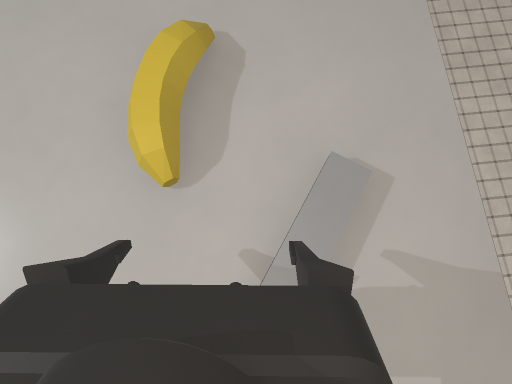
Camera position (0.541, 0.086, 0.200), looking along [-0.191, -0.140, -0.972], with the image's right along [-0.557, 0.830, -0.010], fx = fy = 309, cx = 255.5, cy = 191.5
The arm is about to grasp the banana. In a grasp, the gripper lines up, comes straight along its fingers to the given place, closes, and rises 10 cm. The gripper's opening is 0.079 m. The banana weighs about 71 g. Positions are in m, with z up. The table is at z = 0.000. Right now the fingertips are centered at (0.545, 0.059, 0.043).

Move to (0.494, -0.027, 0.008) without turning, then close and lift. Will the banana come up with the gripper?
Yes.

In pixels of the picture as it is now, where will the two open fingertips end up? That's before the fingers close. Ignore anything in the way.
(102, 113) and (217, 113)

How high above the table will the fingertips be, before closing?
0.008 m

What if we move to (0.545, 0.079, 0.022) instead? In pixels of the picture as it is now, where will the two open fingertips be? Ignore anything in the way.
(173, 265) and (314, 266)
